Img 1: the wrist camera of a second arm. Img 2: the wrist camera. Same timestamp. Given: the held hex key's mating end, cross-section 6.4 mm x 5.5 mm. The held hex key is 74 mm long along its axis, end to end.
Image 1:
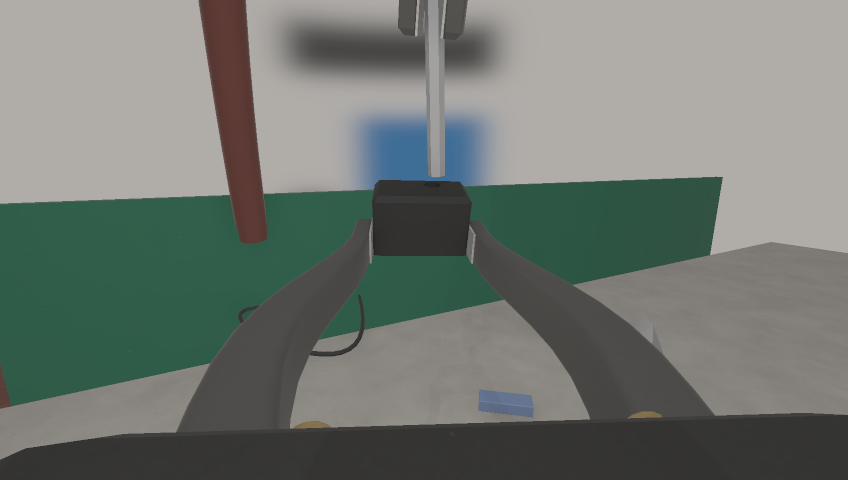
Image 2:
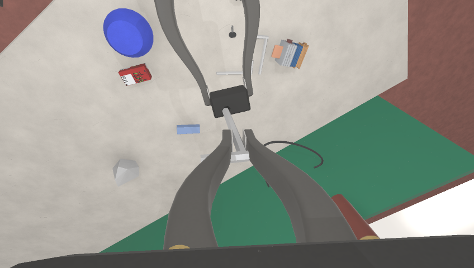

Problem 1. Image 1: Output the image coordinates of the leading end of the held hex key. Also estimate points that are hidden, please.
(436, 176)

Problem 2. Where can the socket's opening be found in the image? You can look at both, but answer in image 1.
(432, 184)

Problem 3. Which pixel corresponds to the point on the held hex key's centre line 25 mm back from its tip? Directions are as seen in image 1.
(435, 105)

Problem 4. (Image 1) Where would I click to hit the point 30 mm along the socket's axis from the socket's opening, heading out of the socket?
(437, 100)

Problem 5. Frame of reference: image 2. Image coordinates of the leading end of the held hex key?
(225, 110)

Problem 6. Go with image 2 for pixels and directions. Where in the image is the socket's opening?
(226, 109)

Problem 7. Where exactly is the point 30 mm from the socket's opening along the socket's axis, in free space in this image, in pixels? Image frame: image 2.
(229, 120)

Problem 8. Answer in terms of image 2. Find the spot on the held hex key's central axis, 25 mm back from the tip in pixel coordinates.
(230, 122)

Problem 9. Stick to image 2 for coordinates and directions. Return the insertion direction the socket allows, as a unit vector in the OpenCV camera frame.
[-0.11, -0.38, 0.92]

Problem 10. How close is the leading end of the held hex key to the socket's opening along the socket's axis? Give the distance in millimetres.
3.2 mm

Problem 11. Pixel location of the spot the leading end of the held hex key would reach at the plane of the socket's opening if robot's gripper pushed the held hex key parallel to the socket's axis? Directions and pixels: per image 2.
(225, 109)

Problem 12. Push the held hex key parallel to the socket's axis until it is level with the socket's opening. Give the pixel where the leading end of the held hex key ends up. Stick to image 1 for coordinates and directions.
(436, 184)

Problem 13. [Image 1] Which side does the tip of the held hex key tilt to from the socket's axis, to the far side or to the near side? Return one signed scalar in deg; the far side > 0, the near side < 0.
-6

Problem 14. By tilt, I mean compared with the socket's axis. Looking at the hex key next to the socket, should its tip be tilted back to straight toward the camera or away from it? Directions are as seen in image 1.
Its tip should be tilted back away from the camera.

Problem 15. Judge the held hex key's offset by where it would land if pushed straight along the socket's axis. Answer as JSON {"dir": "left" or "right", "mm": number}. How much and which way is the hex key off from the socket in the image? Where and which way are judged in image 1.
{"dir": "right", "mm": 1.4}

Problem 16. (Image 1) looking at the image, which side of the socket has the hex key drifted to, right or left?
right

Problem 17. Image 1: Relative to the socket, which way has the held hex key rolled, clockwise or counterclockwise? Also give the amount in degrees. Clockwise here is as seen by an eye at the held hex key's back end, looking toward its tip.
Can't tell exactly from this view: somewhere between 29 deg clockwise and 1 deg clockwise. A closer look or another angle would help.

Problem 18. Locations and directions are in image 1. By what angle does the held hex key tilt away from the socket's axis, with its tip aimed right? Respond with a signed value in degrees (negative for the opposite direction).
+4

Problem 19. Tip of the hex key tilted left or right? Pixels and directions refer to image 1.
Right
